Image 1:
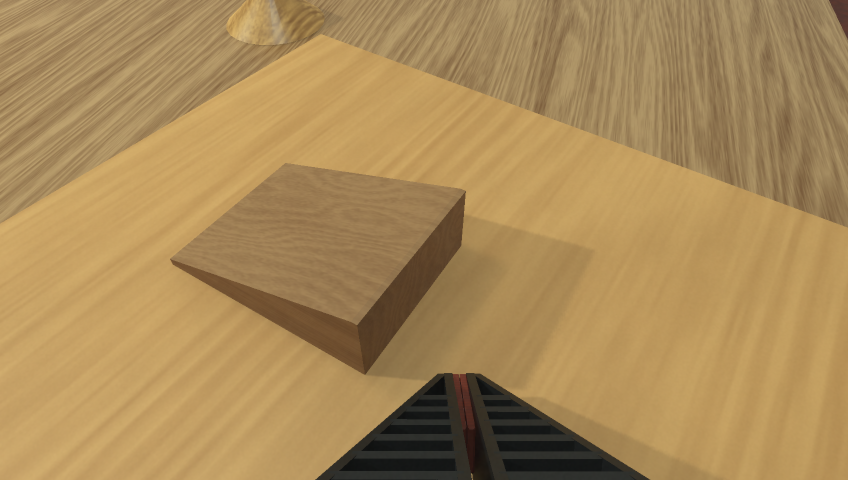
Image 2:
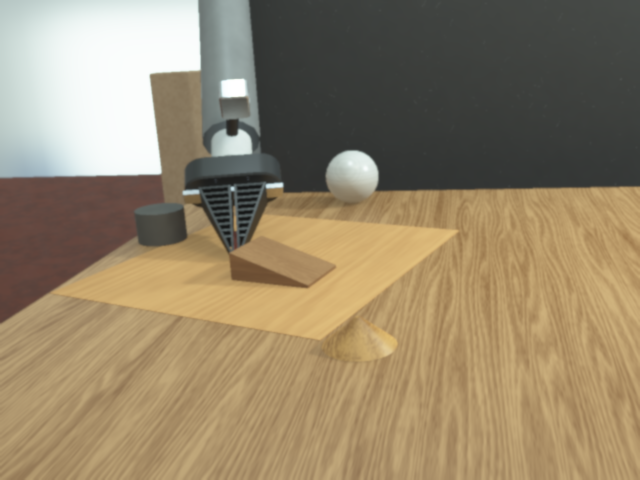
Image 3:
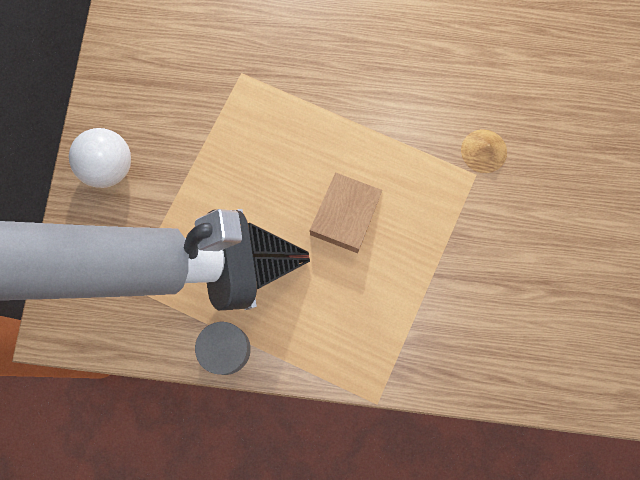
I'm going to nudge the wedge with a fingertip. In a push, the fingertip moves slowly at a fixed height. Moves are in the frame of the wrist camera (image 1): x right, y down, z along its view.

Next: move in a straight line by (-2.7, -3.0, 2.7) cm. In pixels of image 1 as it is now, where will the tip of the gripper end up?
(371, 275)

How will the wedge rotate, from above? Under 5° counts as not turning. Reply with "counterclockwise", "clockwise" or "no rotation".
no rotation
